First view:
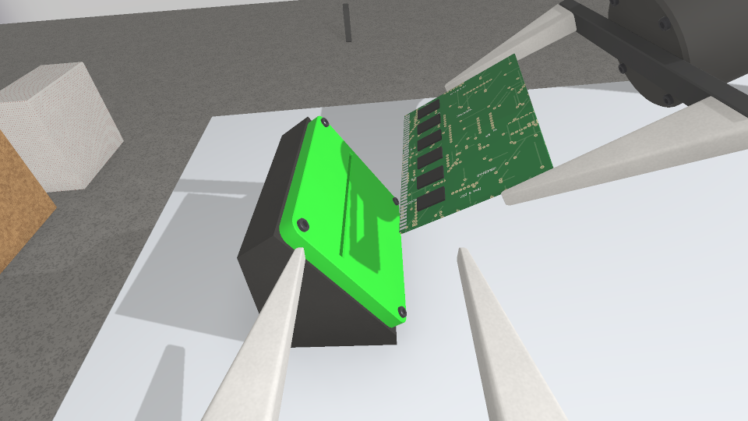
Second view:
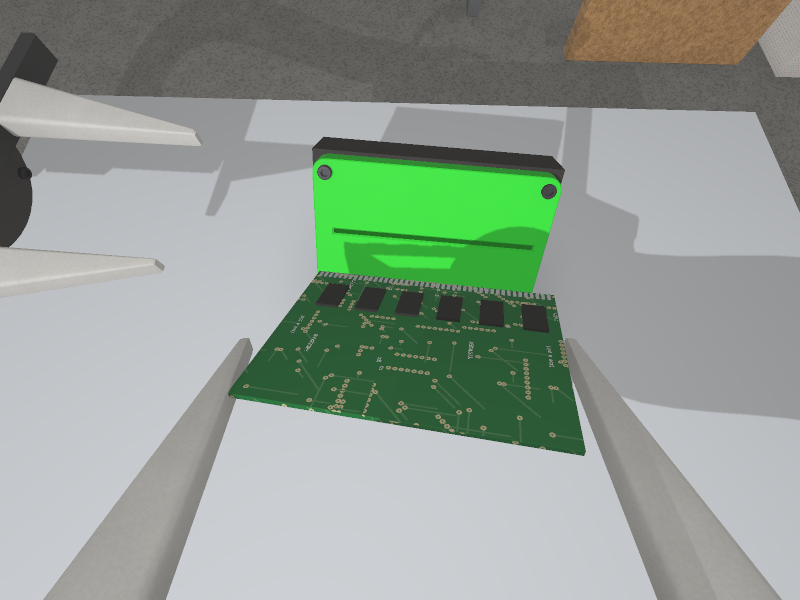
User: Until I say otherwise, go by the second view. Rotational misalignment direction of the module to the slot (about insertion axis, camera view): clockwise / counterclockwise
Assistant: counterclockwise
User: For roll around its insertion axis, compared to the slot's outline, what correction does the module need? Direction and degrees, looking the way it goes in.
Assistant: Clockwise 4°
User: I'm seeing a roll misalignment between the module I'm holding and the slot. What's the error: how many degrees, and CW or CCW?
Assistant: 4° CCW
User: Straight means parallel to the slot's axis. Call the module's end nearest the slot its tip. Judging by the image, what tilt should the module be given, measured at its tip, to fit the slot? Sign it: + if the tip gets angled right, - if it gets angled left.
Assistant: -8°
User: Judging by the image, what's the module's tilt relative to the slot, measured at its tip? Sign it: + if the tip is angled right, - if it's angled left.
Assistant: 8°
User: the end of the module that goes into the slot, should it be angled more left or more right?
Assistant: left
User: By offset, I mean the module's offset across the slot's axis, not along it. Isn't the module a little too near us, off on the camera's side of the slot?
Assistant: No
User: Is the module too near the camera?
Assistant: No
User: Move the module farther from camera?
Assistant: No
